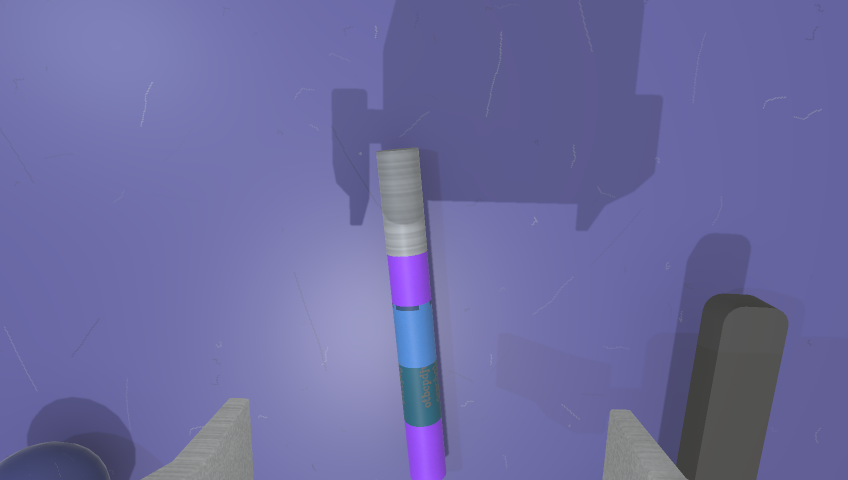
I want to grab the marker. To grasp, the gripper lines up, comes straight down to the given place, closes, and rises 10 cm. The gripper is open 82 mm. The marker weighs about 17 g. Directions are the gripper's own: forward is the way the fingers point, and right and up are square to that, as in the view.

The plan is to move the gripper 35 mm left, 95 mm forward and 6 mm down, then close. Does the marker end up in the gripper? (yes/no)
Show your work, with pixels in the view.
Open fingertips: (247, 316) and (446, 321)
Their height above the table: 7 mm
Way in: clear.
The fingers overlap it by 9 mm from their tips.
Width at the pads: 15 mm
Once gripped, the pads press on it head-on.
Weight: about 17 g
Center of mass: (413, 321), 0 mm horizontally from the middle of where it's gripped
The pads can hold that.
Answer: yes

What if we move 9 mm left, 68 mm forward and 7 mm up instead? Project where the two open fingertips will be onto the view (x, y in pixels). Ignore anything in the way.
(289, 312) and (521, 318)
